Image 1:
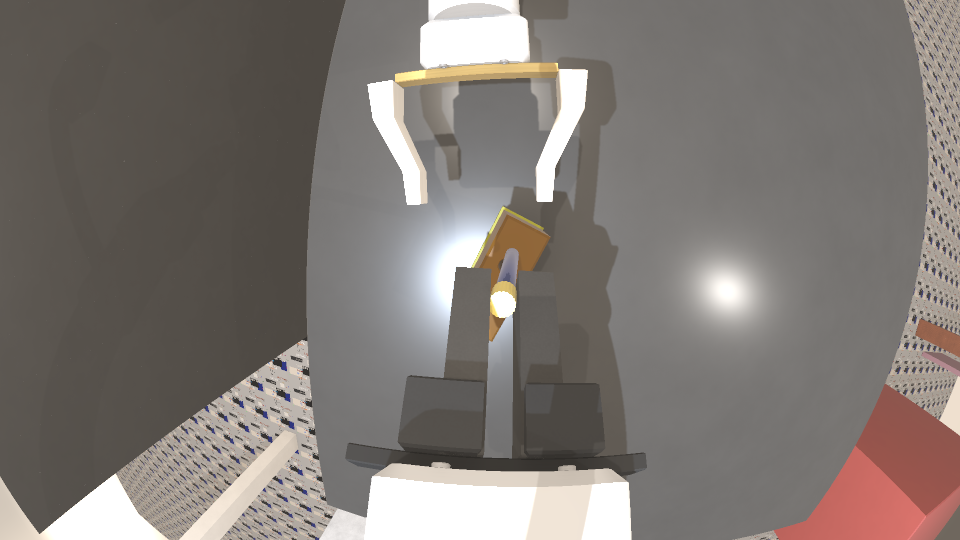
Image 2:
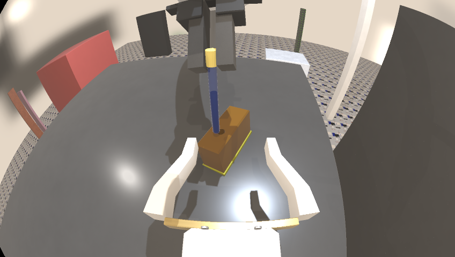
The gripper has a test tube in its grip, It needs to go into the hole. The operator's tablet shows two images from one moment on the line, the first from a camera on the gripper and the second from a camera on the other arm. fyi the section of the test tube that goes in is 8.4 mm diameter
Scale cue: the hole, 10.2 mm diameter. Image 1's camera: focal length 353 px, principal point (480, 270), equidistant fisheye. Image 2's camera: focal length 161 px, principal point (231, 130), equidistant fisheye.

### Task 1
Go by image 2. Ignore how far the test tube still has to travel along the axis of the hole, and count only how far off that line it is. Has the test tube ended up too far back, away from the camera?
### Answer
No

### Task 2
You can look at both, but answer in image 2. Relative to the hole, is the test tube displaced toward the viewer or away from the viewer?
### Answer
Toward the viewer

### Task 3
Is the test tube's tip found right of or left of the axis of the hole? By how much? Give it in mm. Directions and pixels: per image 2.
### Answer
Left, 5 mm

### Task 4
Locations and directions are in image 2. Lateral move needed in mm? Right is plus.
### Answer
5 mm

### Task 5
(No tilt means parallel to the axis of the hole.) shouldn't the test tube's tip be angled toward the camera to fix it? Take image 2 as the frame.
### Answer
yes

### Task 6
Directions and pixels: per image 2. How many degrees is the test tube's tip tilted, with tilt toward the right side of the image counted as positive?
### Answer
-6°

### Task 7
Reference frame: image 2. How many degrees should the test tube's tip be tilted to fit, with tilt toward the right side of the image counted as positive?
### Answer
6°
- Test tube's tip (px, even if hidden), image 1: (512, 254)
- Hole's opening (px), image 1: (506, 266)
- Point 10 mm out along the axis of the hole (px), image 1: (507, 269)
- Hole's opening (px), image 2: (220, 131)
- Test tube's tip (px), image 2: (216, 131)
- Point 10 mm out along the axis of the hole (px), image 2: (219, 125)
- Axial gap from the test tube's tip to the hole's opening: 10 mm
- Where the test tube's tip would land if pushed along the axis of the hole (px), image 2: (217, 137)
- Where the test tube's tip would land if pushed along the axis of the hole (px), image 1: (511, 251)

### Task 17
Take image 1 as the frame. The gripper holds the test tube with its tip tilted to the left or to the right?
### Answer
The tip is tilted to the right.

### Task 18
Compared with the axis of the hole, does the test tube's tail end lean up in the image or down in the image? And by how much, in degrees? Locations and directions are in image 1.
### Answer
0 deg
